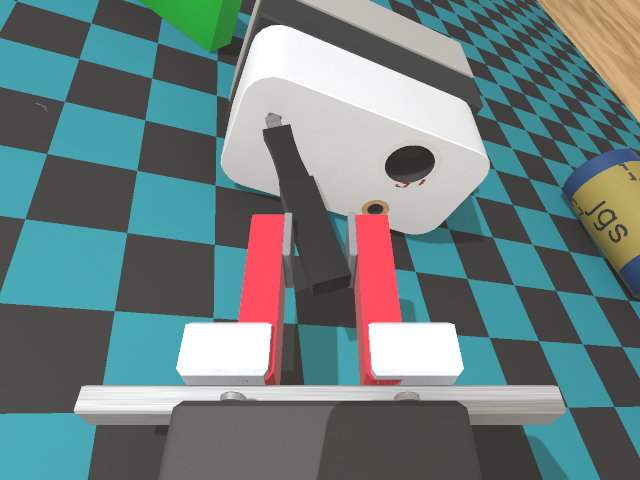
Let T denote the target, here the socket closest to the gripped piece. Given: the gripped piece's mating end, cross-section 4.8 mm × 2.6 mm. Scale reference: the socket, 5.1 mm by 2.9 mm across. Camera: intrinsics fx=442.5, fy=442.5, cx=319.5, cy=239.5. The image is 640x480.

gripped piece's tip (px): (272,118)
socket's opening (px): (274,117)
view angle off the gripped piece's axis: 43°
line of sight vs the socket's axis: 36°
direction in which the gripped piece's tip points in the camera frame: [-0.29, -0.81, 0.51]
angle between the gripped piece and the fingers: 18°
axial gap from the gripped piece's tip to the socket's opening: 2 mm
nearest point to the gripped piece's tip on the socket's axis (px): (274,121)
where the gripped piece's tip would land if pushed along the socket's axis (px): (272,113)
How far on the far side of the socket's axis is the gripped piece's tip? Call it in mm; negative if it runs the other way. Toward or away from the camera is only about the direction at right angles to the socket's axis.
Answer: -1
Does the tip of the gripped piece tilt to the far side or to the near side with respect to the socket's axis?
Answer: near side
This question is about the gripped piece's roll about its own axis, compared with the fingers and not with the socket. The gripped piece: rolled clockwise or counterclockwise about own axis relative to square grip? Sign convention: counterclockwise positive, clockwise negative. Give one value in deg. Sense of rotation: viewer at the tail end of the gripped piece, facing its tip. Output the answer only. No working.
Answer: -1
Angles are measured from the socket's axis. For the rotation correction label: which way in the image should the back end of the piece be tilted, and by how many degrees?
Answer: Left, 18°
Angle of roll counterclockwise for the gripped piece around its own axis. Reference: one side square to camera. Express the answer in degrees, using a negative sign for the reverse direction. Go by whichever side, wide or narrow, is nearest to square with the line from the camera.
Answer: -11
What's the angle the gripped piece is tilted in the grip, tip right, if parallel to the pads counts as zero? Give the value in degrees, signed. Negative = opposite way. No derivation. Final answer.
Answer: -17
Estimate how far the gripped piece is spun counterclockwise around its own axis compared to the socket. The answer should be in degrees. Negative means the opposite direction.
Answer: 23
